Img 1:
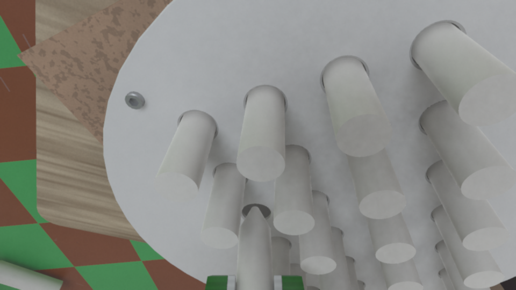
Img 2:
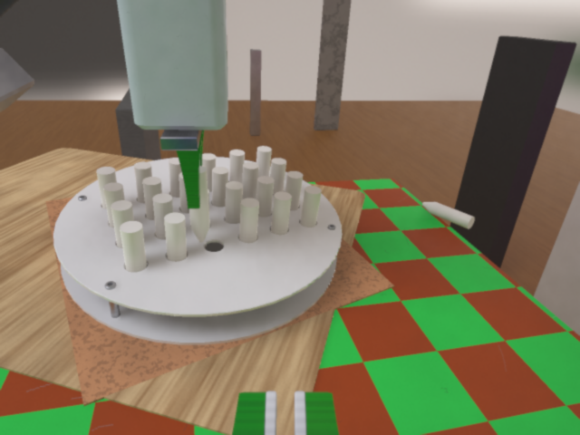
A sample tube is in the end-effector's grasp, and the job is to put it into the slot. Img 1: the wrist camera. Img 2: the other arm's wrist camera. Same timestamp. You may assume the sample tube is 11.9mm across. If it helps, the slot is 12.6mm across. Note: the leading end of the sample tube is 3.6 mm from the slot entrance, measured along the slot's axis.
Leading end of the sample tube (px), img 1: [255, 208]
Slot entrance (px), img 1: [256, 214]
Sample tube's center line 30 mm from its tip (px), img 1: [254, 279]
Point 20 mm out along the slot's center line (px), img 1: [252, 256]
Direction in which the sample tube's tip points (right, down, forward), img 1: [0.00, -0.60, 0.80]
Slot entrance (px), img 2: [214, 245]
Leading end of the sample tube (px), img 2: [201, 241]
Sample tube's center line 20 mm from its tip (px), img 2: [199, 214]
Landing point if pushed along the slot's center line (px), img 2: [201, 245]
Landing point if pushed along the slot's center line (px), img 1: [255, 201]
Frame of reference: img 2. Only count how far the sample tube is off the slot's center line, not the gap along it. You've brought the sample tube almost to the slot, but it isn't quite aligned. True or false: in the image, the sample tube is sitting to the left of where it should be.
True
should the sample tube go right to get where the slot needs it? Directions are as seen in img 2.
yes
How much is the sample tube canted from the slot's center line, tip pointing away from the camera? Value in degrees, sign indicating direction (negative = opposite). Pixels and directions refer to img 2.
-4
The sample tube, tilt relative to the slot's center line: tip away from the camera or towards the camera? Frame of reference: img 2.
Towards
